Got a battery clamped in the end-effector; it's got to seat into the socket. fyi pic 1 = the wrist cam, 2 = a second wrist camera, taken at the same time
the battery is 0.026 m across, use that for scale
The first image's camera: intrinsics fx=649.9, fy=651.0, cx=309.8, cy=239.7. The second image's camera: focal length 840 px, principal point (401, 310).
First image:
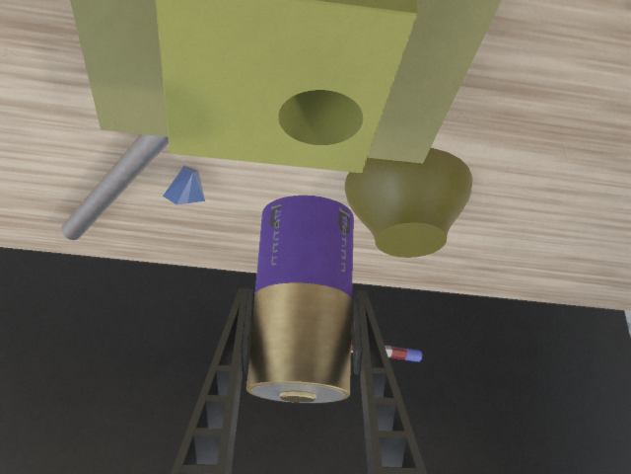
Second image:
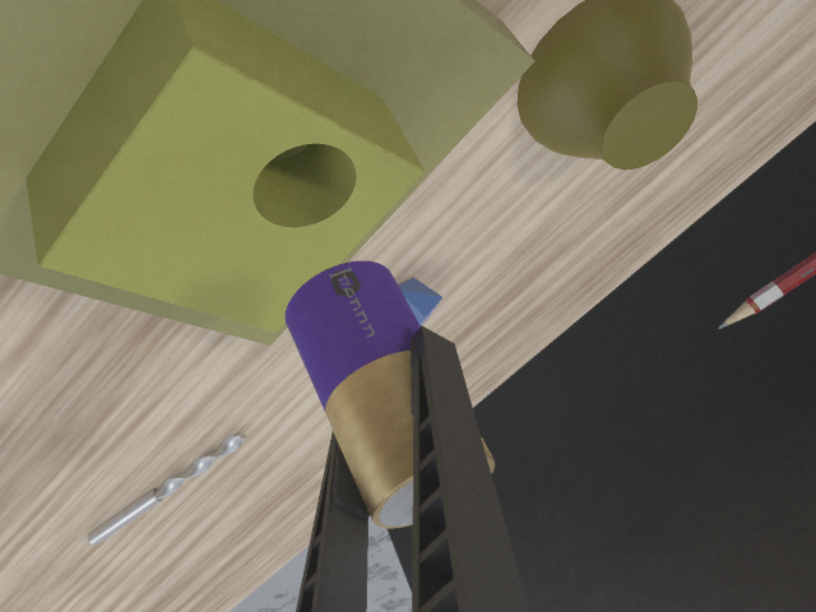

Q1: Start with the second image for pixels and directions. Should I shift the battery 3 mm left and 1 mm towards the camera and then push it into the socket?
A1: No. That move goes the wrong way. Tilt the battery's tail end 2.5° left and 4.6° towards the camera, pivoting on its tip. Move the battery 3 mm right and 1 mm towards the camera. Then guide it straight in.
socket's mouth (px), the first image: (320, 119)
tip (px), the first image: (308, 215)
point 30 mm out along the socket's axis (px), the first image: (318, 200)
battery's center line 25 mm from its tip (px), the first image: (303, 299)
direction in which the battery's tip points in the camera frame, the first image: [0.05, -0.91, 0.41]
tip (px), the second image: (339, 299)
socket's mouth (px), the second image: (305, 187)
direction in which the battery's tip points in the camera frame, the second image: [-0.41, -0.75, 0.52]
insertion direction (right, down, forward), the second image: [-0.35, -0.73, 0.59]
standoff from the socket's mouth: 37 mm
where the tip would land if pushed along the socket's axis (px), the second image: (294, 194)
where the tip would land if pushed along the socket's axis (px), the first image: (311, 115)
